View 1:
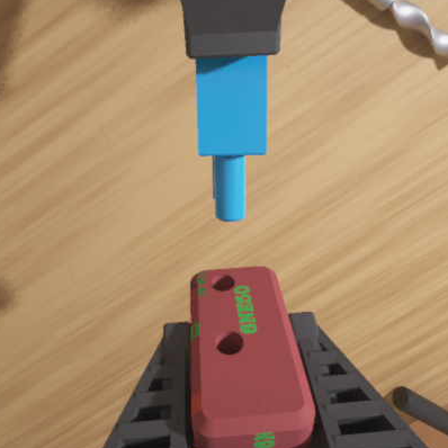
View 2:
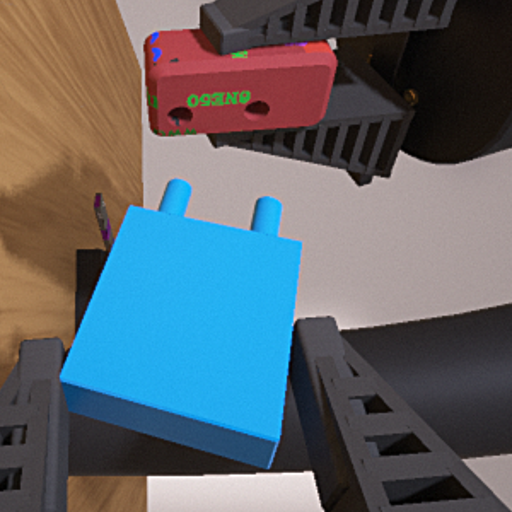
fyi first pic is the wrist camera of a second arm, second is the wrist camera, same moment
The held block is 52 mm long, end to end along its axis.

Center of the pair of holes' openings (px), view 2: [218, 113]
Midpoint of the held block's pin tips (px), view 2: [223, 194]
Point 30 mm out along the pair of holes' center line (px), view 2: [239, 202]
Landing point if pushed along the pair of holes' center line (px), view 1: [230, 299]
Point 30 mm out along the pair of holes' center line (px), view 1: [221, 211]
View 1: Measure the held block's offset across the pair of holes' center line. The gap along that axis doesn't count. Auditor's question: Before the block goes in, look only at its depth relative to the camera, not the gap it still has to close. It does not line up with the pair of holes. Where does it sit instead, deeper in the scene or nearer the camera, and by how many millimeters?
Deeper in the scene, 3.5 mm
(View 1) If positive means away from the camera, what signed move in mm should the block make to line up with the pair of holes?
-3.5 mm
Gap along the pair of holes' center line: 28.6 mm
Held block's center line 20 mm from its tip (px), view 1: [226, 117]
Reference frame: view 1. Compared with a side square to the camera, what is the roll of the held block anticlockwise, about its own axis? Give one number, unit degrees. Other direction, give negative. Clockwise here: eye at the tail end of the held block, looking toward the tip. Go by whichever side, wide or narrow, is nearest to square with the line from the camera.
+3.4
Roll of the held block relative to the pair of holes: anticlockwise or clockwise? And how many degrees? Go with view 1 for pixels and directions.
1.1° clockwise
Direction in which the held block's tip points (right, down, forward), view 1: [0.02, 0.98, 0.19]
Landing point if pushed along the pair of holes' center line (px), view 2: [205, 110]
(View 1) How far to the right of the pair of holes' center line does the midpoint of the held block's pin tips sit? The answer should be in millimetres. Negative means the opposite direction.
+1.2
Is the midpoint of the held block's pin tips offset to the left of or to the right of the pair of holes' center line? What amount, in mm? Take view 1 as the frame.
1.2 mm right
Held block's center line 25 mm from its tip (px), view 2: [199, 287]
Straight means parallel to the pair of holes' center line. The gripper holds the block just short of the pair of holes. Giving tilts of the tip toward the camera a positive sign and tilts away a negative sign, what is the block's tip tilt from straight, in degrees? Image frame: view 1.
+20.3°
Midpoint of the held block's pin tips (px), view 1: [227, 208]
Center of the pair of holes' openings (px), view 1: [225, 310]
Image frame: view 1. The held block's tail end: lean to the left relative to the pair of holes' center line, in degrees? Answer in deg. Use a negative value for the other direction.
-1.2
